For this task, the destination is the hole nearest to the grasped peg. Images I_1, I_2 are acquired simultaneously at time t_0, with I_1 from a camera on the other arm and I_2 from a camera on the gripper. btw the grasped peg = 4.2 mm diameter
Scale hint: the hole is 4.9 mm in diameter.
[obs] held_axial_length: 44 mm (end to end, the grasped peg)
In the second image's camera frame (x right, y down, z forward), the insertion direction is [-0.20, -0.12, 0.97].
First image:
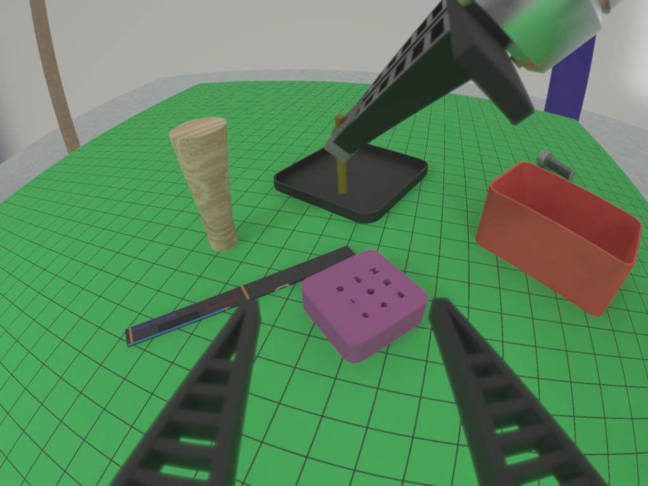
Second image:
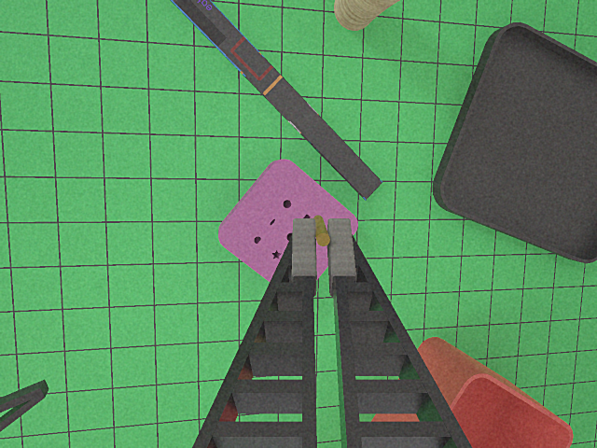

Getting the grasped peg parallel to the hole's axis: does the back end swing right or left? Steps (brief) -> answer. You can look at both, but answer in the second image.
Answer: Tip at (318, 220)
30 mm back along its center line: (321, 232)
If it were straight, that would be at (338, 230)
The difference has a component of 16.4 px left
At about 2.8 px/mm, that's 16.4 / 2.8 = 5.9 mm
Its back end leans asin(5.9 / 30) = 11° that way, so its tip points right
Answer: right

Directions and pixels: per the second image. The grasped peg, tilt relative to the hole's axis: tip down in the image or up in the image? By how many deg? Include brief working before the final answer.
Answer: Tip at (318, 220)
30 mm back along its center line: (321, 232)
If it were straight, that would be at (338, 230)
The difference has a component of 1.7 px down in the image
At about 2.86 px/mm, that's 1.7 / 2.86 = 0.6 mm
Its back end leans asin(0.6 / 30) = 1° that way, so its tip points up in the image
Answer: up, 1 deg
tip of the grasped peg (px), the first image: (342, 191)
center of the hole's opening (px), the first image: (340, 288)
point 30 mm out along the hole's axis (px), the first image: (340, 253)
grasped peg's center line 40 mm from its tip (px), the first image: (339, 124)
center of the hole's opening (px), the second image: (287, 204)
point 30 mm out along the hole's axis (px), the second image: (296, 208)
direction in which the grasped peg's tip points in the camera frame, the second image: [0.00, -0.14, 0.99]
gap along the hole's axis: 71.5 mm
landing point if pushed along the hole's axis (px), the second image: (289, 205)
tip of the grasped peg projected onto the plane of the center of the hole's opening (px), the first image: (342, 287)

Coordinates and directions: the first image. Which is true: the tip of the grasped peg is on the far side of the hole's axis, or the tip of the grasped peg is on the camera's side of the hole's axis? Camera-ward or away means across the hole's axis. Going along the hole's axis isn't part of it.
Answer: far side

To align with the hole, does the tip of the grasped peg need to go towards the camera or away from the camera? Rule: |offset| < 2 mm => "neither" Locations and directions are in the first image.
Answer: neither
